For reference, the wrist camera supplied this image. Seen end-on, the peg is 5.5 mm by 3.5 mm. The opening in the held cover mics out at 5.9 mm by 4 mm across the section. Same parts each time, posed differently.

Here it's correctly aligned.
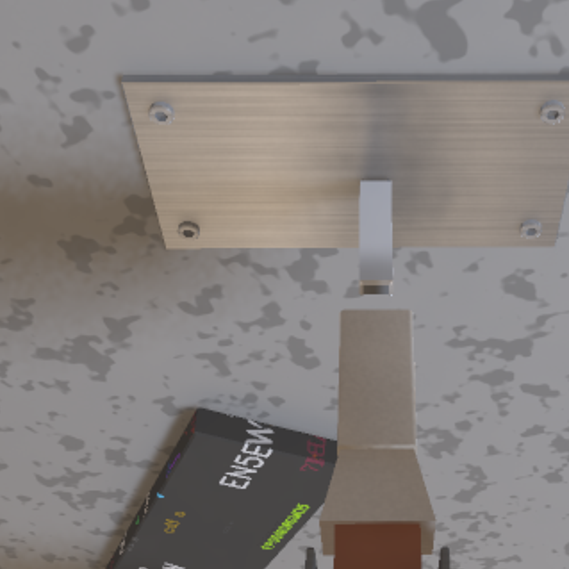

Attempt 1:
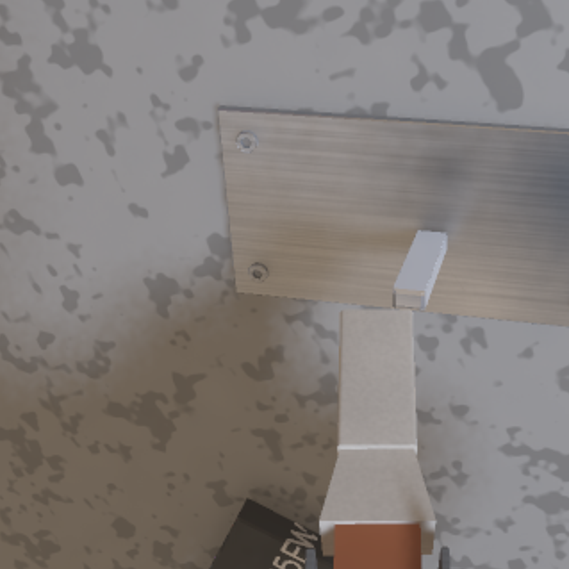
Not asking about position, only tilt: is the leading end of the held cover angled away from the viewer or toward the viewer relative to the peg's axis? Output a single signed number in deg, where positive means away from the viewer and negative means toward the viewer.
-16
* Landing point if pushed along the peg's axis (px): (388, 298)

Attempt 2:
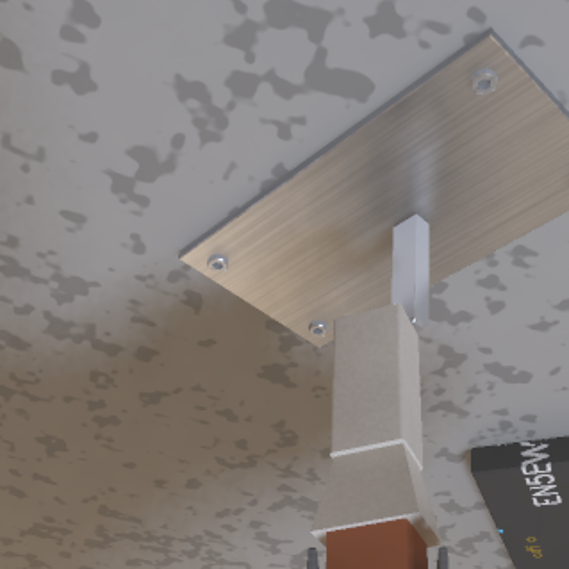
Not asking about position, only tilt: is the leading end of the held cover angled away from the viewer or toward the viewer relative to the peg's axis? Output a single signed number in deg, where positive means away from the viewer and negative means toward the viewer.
1
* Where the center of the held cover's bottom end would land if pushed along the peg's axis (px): (377, 304)

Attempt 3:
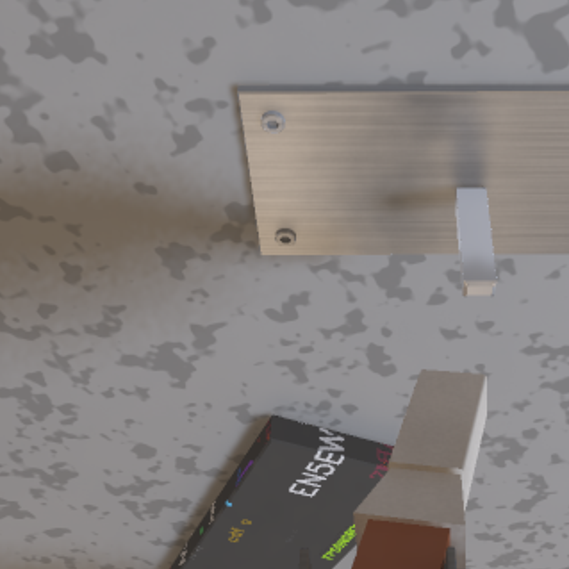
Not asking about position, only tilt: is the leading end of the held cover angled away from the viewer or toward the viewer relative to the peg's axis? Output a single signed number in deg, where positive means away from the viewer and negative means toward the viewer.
19
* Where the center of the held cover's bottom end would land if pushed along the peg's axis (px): (449, 329)

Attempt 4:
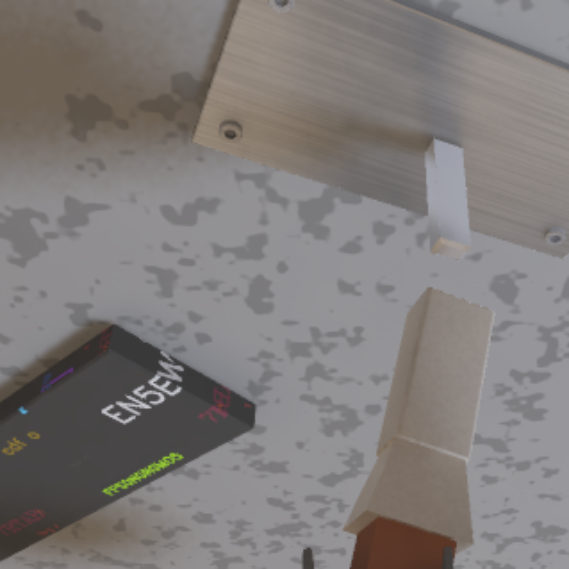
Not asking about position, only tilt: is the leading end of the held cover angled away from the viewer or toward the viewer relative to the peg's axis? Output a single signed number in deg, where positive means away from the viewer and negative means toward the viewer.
-6
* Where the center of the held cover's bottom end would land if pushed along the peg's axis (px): (447, 260)

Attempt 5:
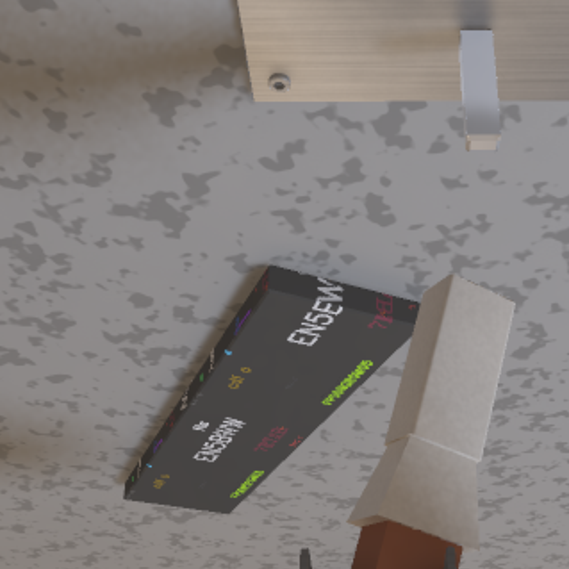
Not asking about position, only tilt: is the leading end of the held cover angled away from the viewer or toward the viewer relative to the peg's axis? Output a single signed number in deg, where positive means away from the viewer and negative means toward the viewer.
-4
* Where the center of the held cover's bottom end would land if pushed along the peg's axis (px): (460, 145)

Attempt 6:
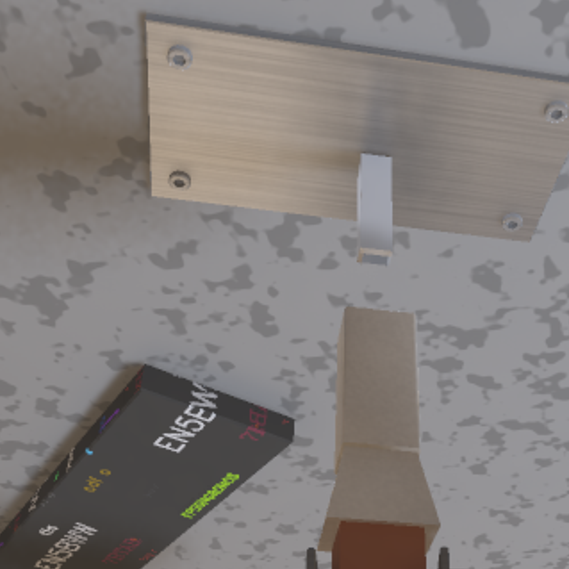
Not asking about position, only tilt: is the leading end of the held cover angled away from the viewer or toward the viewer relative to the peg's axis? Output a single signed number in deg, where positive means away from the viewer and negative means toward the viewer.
0
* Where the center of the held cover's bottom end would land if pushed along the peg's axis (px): (375, 259)
